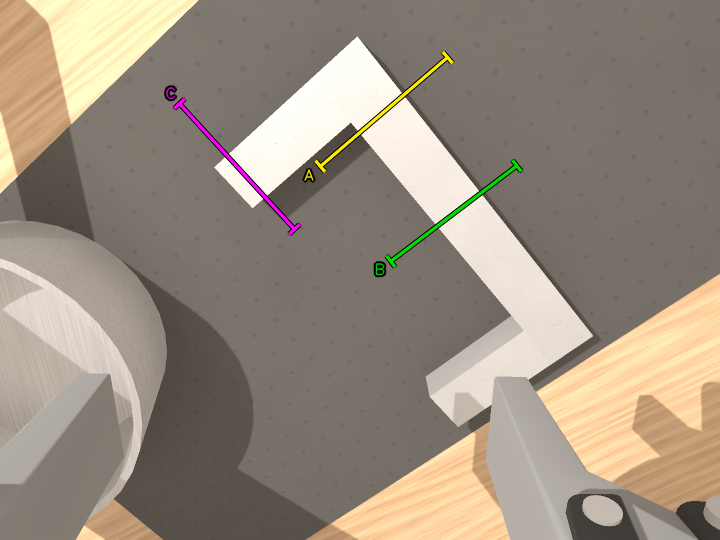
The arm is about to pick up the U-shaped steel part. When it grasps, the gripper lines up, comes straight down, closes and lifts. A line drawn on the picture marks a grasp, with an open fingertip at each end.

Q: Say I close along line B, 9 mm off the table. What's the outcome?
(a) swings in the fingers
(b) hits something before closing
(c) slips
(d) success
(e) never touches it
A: d
